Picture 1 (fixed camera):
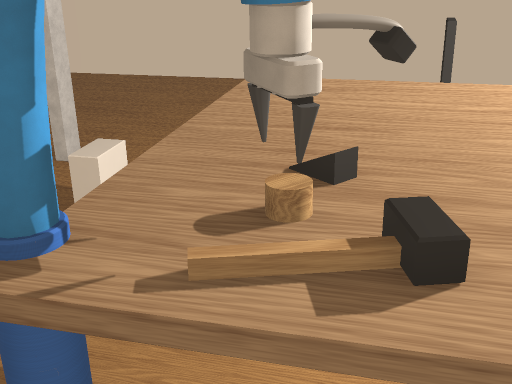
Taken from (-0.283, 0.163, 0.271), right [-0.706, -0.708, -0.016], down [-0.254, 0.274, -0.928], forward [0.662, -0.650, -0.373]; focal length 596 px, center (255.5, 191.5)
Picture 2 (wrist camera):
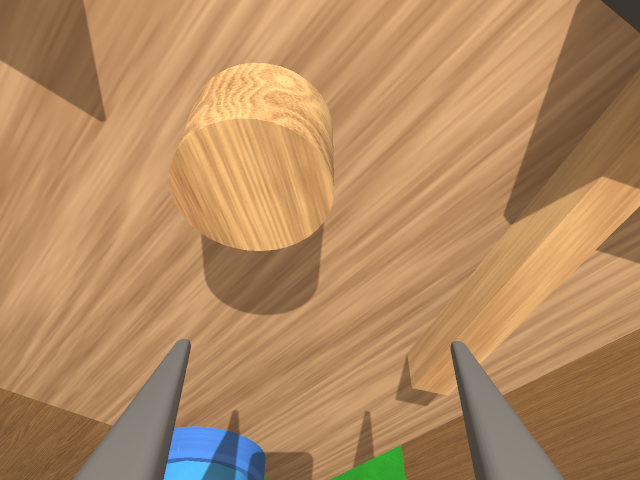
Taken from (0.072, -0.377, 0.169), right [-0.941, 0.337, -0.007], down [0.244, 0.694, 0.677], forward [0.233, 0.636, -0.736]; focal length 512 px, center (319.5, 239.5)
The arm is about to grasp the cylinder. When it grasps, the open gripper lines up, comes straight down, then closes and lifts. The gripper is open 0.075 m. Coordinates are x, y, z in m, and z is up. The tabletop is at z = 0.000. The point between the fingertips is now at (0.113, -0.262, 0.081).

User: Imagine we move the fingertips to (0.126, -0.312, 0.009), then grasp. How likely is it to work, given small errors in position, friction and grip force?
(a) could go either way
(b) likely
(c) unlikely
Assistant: a
